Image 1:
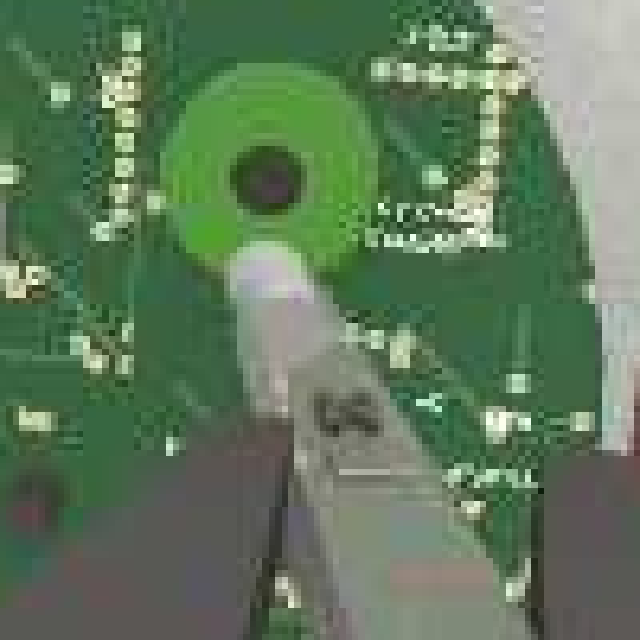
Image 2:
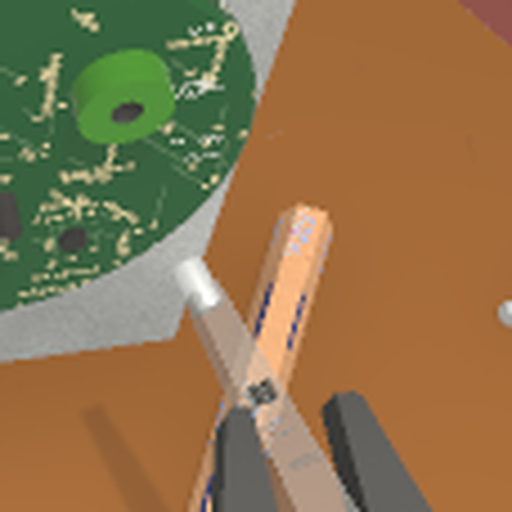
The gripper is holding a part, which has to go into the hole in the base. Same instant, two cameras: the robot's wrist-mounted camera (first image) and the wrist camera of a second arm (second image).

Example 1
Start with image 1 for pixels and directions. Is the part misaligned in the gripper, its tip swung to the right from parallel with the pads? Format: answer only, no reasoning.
no
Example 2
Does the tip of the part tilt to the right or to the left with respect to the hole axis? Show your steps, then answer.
Tip at [264, 274]
30 mm back along its center line: [363, 518]
If it were straight, that would be at [212, 405]
The difference has a component of 146.7 px to the right
At about 18.96 px/mm, that's 146.7 / 18.96 = 7.7 mm
Its tail end leans asin(7.7 / 30) = 15° that way, so its tip points to the left
Final answer: left
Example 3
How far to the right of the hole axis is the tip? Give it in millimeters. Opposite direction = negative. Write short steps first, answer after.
Tip at [264, 274], hole at [267, 180]
Gap along the axis ≈ 30.6 mm
Pushed straight in, it lands at [300, 181]
Its miss has a component of 33.2 px to the right
Scale that way ≈ 13.25 px/mm
Offset = 33.2 / 13.25 = 2.5 mm
Final answer: 2.5
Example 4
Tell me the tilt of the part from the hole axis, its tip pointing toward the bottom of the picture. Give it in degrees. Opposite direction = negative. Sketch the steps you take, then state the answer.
Tip at [264, 274]
30 mm back along its center line: [363, 518]
If it were straight, that would be at [212, 405]
The difference has a component of 121.6 px toward the bottom of the picture
At about 17.94 px/mm, that's 121.6 / 17.94 = 6.8 mm
Its tail end leans asin(6.8 / 30) = 13° that way, so its tip points toward the top of the picture
Final answer: -13
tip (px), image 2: [186, 264]
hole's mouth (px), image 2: [127, 112]
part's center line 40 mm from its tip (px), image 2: [304, 488]
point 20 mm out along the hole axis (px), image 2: [155, 212]
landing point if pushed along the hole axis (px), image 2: [142, 110]
